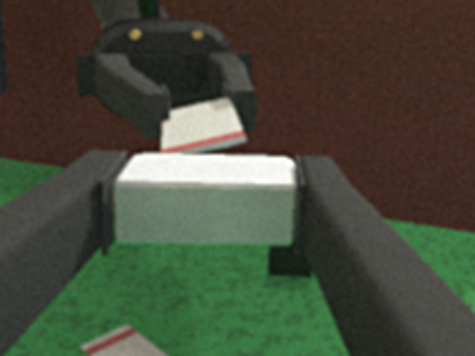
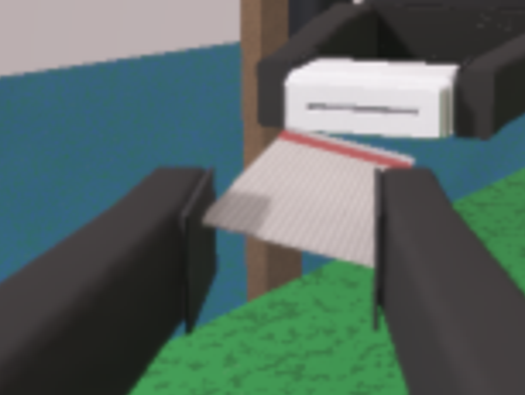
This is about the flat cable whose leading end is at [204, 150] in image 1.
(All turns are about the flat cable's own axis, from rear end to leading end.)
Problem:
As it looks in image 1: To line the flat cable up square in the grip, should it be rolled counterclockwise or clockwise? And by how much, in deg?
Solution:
12.7° clockwise

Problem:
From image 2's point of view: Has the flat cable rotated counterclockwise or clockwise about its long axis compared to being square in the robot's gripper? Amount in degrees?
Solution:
12.7° clockwise

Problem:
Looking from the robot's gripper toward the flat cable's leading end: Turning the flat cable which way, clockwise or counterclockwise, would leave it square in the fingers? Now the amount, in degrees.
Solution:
12.7° counterclockwise

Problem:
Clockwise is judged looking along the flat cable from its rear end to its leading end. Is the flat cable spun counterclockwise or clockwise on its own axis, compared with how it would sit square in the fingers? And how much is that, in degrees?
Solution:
12.7° clockwise
